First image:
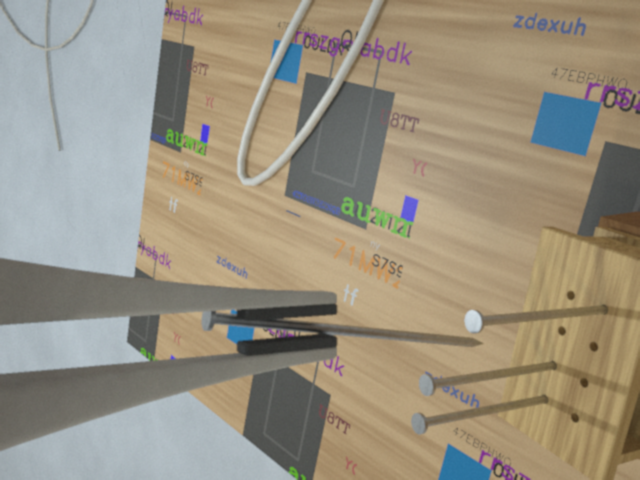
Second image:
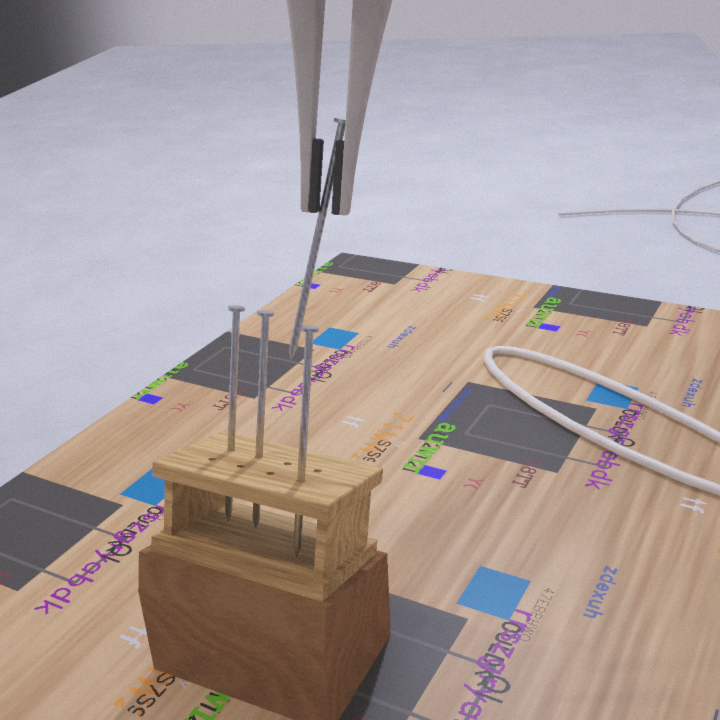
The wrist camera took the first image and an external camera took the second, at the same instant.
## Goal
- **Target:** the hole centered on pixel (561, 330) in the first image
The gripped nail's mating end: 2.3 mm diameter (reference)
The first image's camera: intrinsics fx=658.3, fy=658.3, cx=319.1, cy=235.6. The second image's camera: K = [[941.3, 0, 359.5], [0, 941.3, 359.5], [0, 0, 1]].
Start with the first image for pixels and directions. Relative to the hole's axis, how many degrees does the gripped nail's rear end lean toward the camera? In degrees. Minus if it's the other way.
-1
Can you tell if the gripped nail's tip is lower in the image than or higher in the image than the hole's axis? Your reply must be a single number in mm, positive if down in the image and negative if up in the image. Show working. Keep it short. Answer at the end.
Tip at x=482, y=343, hole at x=561, y=330
Gap along the axis ≈ 34.1 mm
Pushed straight in, it lands at x=574, y=332
Its miss has a component of 3.1 px down in the image
Scale that way ≈ 3.74 px/mm
Offset = 3.1 / 3.74 = 0.8 mm
Final answer: 0.8
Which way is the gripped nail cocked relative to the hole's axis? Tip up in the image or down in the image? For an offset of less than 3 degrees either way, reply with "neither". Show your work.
Tip at x=482, y=343
50 mm back along its center line: x=301, y=326
If it were straight, that would be at x=305, y=364
The difference has a component of 38.6 px up in the image
At about 4.94 px/mm, that's 38.6 / 4.94 = 7.8 mm
Its rear end leans asin(7.8 / 50) = 9° that way, so its tip points down in the image
Final answer: Down
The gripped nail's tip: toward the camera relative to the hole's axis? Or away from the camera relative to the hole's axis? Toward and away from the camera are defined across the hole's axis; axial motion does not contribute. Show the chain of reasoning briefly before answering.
The first image: tip at x=482, y=343, hole at x=561, y=330
The second image: tip at x=290, y=359, hole at x=287, y=463
Let g be the gap along the axis, d the offset away from the first image's camera, and s the offset downward in the first image
s ≈ 0.8 mm
In the first image it looks 18.4 mm out along the axis: 0.63 g + 0.78 d = 18.4
In the second image it looks 30.7 mm out along the axis: 0.94 g + 0.34 d = 30.7
Solving: g = 34.1 mm, d = -3.9 mm
Final answer: Toward
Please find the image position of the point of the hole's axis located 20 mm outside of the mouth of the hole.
x=511, y=336
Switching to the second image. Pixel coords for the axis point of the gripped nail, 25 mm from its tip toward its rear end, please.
x=308, y=277
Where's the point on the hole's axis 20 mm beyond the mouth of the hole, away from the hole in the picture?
x=291, y=401
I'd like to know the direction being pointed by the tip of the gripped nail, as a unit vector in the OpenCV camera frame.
[-0.22, 0.95, 0.20]
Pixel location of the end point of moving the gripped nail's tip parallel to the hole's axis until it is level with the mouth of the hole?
x=284, y=467
